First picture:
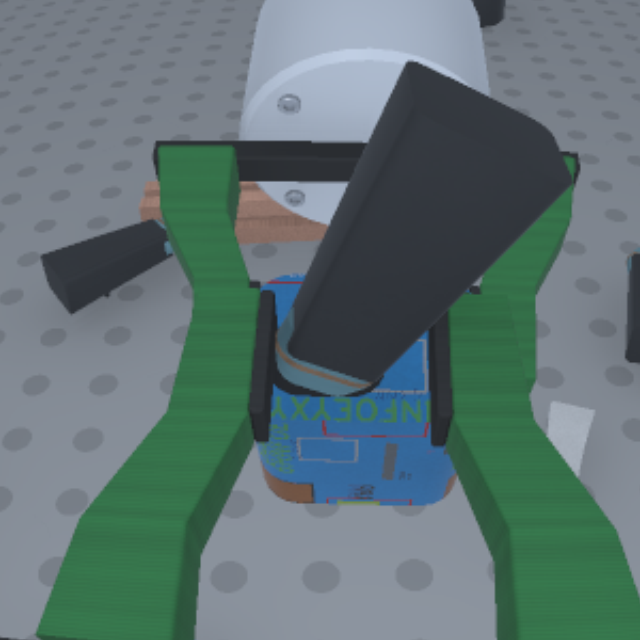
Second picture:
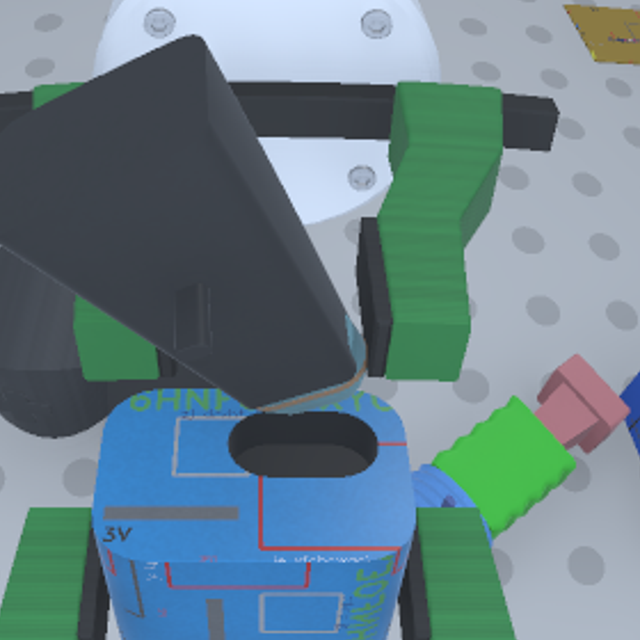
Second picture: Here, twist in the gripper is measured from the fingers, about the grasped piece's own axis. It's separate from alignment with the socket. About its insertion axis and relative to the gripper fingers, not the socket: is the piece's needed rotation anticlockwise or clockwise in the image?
clockwise
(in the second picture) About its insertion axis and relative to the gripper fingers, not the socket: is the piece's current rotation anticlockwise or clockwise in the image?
anticlockwise
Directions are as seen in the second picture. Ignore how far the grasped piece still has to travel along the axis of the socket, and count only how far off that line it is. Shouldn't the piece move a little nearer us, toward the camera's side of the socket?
Yes
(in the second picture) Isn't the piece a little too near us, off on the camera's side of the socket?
No
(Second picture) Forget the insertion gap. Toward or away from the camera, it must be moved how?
Toward the camera
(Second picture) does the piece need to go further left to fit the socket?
yes
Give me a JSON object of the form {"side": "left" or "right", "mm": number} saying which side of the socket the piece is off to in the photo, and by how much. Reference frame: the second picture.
{"side": "right", "mm": 1.3}
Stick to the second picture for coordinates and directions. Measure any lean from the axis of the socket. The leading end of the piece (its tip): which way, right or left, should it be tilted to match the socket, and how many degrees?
Left, 25°
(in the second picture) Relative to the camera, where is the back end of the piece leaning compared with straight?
Toward the camera
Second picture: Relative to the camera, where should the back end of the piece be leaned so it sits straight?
Away from the camera
